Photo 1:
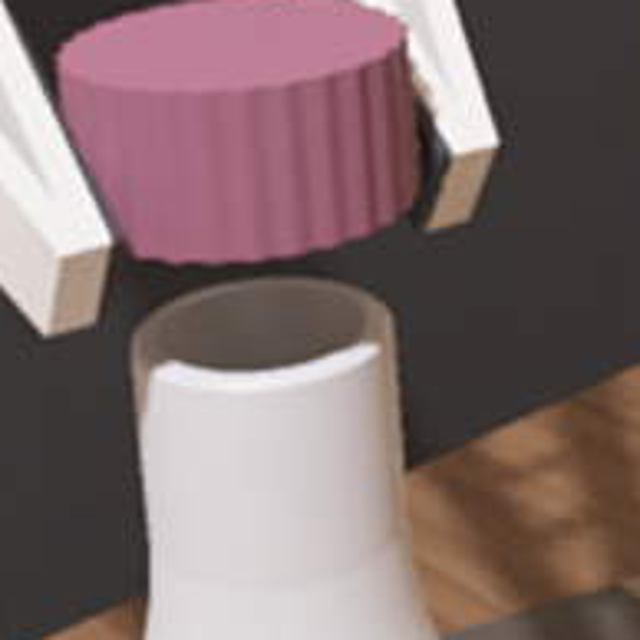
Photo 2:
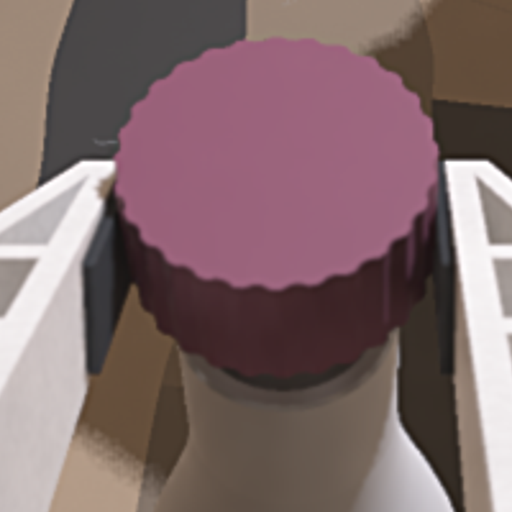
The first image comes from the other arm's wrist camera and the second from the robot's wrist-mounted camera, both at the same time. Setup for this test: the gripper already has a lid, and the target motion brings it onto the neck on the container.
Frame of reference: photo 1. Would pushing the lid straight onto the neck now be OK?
Yes. It's lined up and straight, so slide it straight on.
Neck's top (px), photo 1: (261, 327)
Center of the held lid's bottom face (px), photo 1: (247, 197)
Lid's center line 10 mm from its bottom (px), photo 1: (236, 66)
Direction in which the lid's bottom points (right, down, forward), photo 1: [0.07, 0.97, 0.22]
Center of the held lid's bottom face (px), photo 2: (282, 246)
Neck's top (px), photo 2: (286, 313)
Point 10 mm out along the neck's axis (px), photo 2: (282, 243)
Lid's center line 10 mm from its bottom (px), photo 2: (277, 170)
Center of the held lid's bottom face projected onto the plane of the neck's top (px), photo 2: (287, 317)
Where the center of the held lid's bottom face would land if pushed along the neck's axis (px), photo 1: (258, 325)
